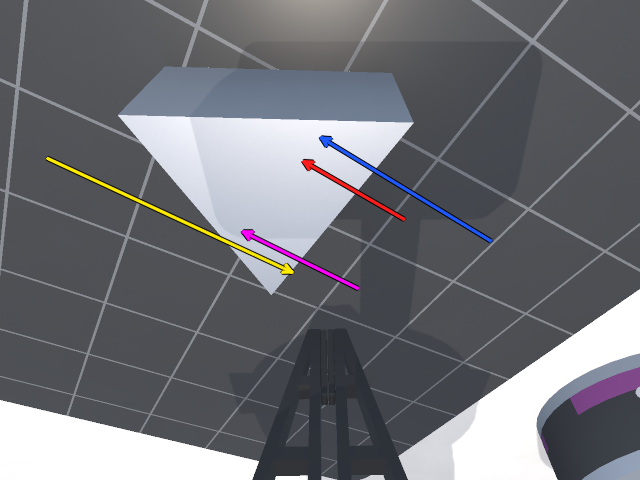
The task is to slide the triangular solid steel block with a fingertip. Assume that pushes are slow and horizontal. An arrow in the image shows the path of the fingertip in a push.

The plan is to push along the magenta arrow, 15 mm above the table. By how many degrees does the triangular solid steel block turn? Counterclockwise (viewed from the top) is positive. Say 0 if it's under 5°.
-32

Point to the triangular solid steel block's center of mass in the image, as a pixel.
(274, 157)
